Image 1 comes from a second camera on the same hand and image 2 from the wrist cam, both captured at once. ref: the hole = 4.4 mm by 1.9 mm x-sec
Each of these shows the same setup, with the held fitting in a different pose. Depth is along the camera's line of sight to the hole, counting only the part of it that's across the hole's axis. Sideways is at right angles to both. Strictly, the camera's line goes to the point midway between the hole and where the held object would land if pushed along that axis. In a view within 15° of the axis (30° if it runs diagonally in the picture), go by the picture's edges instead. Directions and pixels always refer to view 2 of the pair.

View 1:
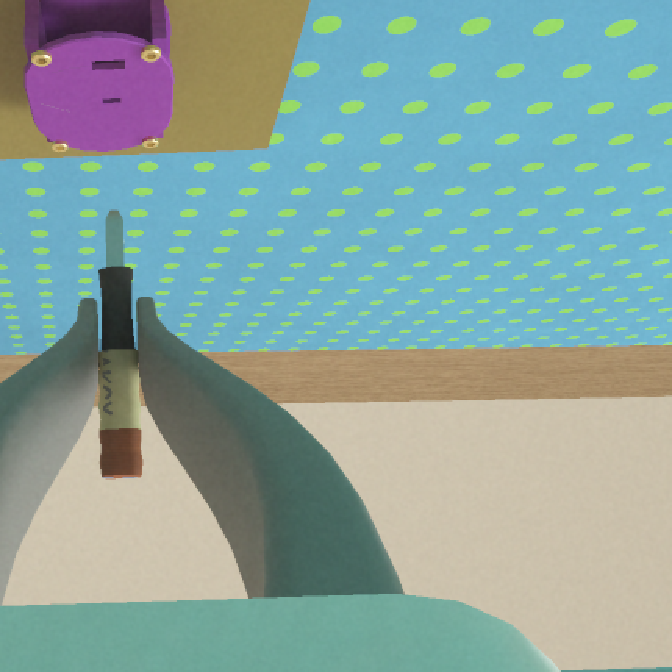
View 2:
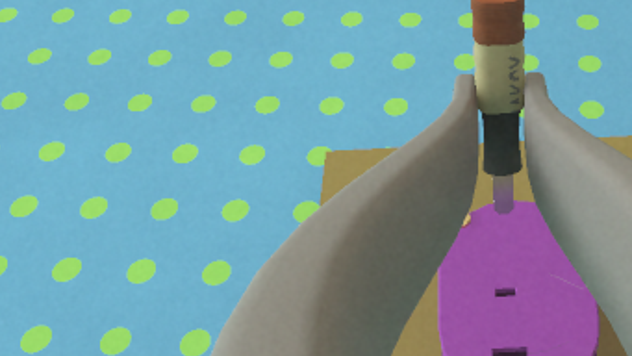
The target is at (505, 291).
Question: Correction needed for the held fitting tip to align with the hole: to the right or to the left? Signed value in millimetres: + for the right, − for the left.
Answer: -0.1

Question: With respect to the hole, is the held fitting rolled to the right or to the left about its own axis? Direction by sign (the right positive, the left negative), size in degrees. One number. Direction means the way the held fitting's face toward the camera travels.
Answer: 0

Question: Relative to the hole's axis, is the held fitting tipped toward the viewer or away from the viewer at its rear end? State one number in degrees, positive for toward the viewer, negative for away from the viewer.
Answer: 0

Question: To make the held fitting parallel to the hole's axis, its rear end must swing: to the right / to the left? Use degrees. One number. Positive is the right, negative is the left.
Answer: 0

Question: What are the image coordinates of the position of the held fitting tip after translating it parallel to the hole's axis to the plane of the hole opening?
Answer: (506, 292)

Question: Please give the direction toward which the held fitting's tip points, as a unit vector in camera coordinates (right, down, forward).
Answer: [0.02, 0.74, 0.67]

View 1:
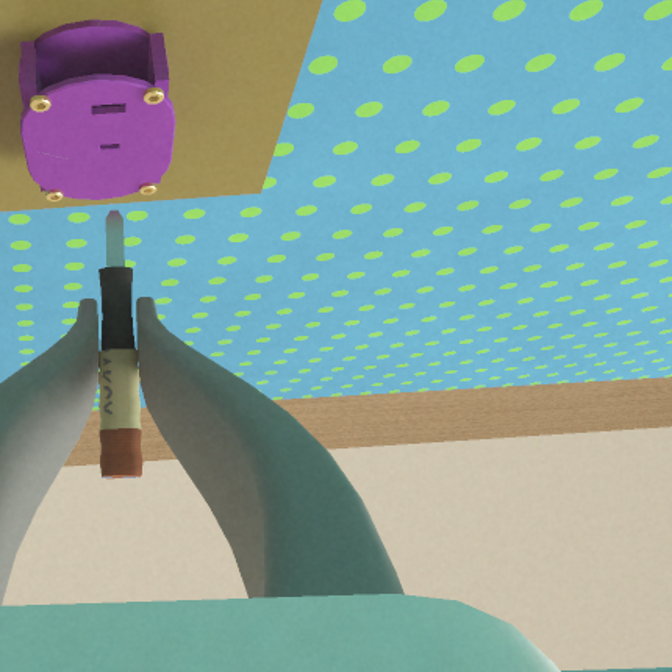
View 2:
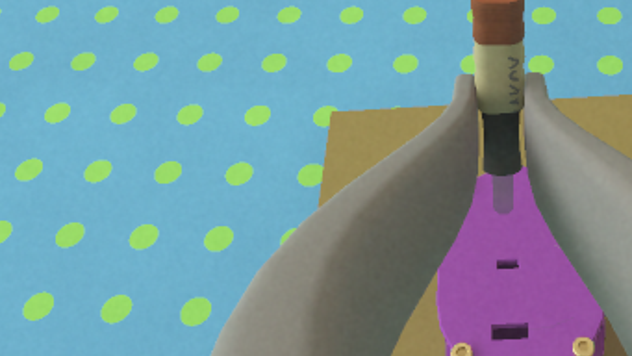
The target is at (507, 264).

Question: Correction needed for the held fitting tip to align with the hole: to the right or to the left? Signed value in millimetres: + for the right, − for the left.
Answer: -0.4

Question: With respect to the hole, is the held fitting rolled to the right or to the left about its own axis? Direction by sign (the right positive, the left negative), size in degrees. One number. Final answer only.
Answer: 0

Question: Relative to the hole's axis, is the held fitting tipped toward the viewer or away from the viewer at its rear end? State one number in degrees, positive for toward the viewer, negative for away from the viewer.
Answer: -4

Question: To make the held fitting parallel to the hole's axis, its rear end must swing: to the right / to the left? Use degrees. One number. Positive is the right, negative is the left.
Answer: -3

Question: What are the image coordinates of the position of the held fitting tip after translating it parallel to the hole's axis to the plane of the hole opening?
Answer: (508, 252)

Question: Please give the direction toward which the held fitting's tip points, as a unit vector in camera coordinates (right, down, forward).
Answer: [0.02, 0.74, 0.67]

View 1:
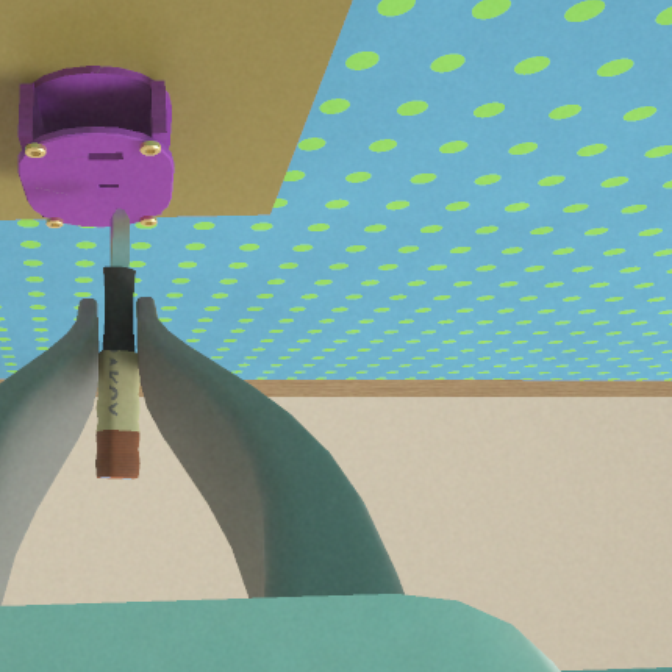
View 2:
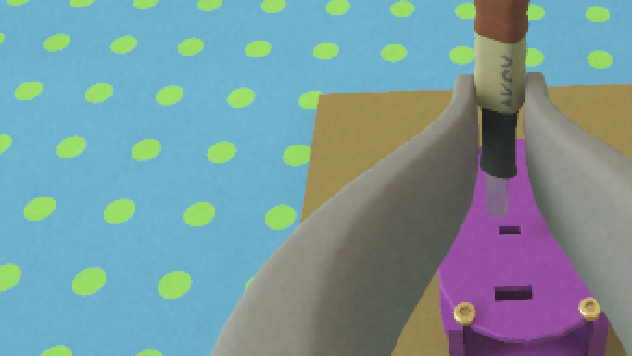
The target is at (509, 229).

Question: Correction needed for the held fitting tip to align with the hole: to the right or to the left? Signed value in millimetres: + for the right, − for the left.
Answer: 2.6

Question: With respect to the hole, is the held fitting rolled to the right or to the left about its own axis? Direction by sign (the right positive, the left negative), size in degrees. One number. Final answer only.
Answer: -25

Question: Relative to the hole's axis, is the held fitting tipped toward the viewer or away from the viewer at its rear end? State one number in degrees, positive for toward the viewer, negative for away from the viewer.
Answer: -1

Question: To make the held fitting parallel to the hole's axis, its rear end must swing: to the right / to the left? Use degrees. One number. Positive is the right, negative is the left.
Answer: -1

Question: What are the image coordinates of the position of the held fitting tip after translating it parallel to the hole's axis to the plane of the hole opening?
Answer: (497, 236)

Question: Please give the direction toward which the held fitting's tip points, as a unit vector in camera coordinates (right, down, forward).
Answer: [-0.02, 0.77, 0.64]

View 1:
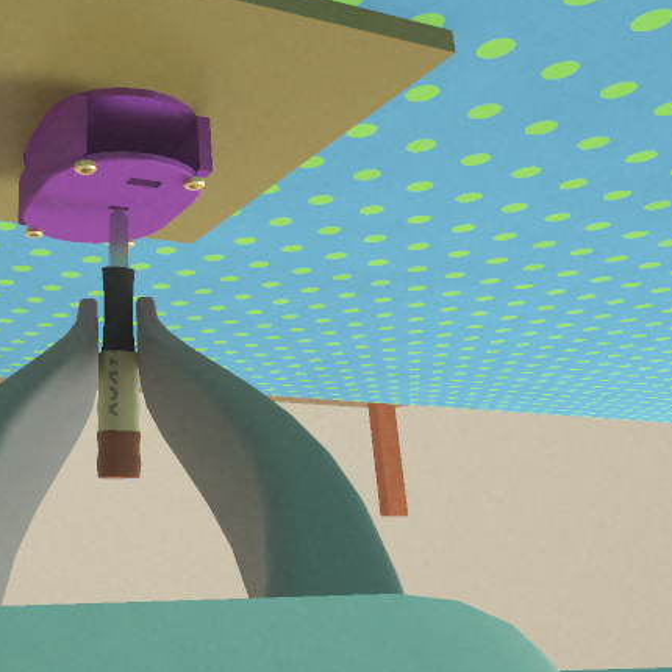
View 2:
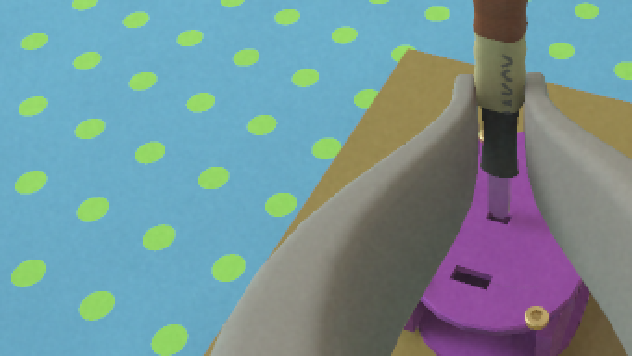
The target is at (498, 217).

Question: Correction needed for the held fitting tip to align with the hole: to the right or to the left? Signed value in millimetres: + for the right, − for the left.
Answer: -0.1

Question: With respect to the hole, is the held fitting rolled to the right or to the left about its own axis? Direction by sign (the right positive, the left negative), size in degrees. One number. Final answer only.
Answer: 0

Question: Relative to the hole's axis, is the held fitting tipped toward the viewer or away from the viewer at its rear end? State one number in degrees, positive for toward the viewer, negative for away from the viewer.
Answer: 0

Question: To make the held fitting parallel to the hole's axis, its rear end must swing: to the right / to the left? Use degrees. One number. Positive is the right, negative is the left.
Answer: -1

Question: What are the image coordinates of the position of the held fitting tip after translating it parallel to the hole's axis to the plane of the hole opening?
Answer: (499, 217)

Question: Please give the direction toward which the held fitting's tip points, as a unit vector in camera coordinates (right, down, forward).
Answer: [-0.01, 0.77, 0.64]

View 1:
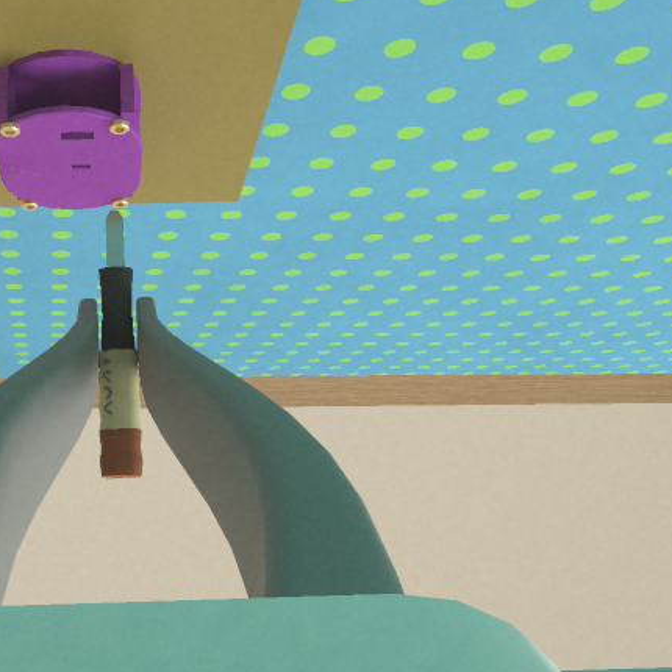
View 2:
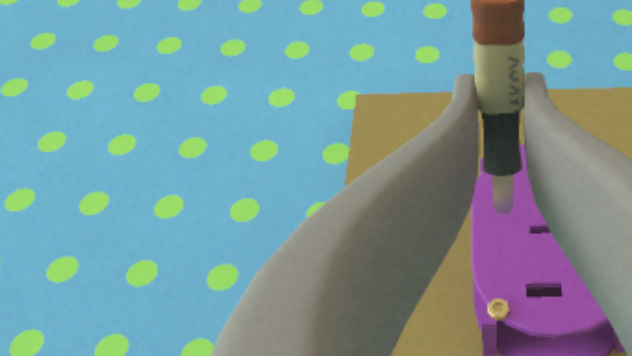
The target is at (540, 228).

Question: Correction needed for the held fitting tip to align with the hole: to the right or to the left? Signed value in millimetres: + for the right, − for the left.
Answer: 7.7

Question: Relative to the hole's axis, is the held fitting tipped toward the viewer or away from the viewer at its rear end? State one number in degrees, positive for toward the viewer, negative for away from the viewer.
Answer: 0

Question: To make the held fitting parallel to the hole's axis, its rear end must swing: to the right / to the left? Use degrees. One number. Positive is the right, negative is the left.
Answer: 0

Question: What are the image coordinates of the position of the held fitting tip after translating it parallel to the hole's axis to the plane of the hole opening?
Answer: (504, 255)

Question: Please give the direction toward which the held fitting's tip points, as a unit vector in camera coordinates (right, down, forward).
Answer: [0.02, 0.74, 0.67]

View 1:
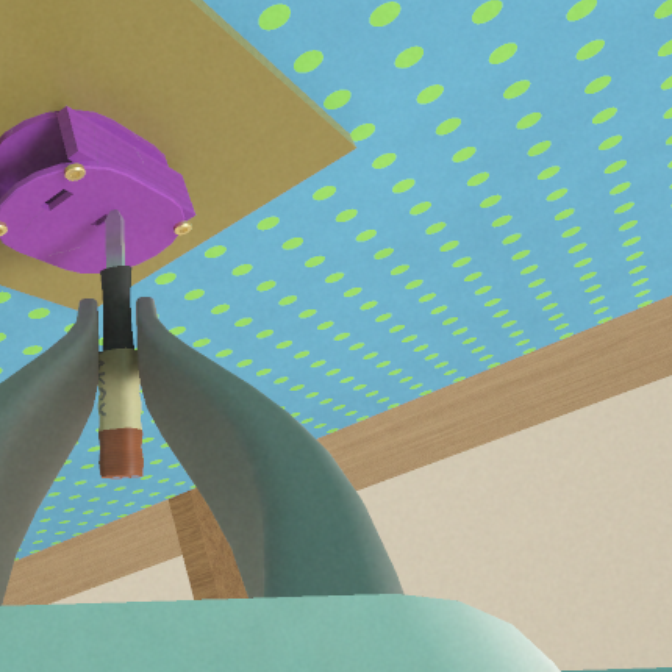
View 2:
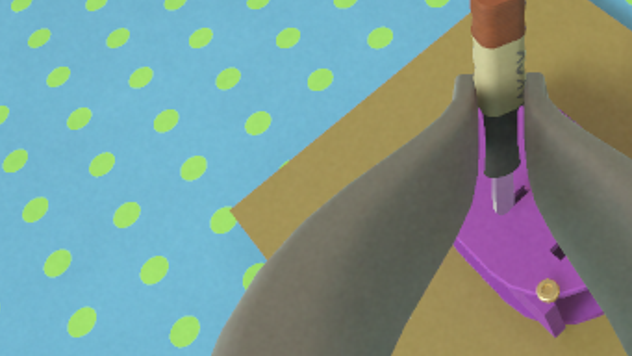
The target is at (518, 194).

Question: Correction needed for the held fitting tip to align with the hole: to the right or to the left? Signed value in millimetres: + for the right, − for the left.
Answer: 4.2

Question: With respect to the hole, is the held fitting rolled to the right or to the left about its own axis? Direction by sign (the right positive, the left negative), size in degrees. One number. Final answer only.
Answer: -11

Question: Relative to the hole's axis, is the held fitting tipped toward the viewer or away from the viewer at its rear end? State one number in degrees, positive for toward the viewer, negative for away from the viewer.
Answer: -5

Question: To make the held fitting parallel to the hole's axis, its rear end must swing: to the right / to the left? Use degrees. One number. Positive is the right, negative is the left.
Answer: -14

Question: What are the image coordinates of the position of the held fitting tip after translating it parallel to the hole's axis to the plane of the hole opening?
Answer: (504, 213)

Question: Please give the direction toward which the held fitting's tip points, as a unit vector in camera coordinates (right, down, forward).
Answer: [0.02, 0.74, 0.67]
